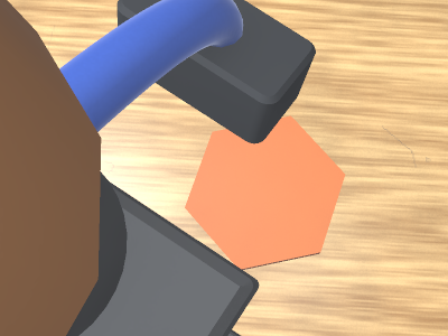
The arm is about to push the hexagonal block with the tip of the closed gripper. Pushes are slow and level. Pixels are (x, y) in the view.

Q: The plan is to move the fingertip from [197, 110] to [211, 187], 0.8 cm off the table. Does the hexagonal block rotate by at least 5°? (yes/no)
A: yes
